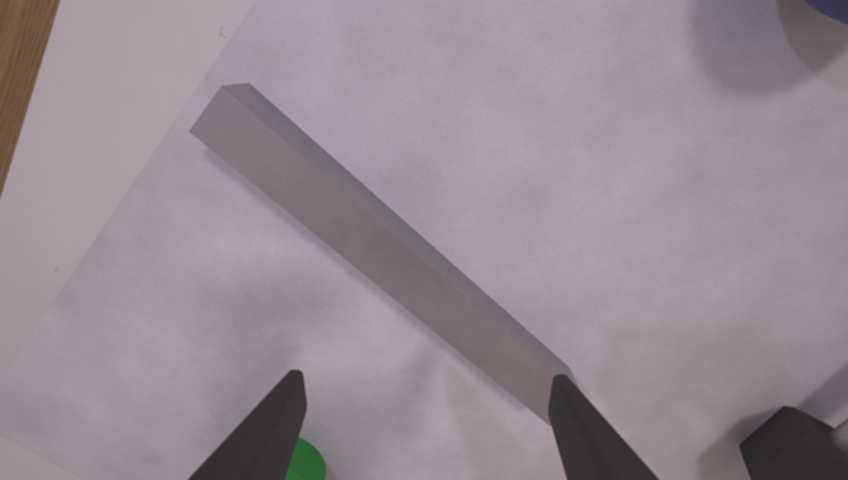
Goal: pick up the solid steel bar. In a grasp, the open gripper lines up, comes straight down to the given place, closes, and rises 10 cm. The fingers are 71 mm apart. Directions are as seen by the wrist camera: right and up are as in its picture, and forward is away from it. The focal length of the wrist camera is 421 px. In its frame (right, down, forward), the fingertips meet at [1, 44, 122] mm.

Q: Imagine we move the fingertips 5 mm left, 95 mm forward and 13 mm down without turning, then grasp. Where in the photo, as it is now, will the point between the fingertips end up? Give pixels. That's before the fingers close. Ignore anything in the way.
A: [416, 351]

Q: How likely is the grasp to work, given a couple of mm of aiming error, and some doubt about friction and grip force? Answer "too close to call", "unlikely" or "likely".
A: unlikely
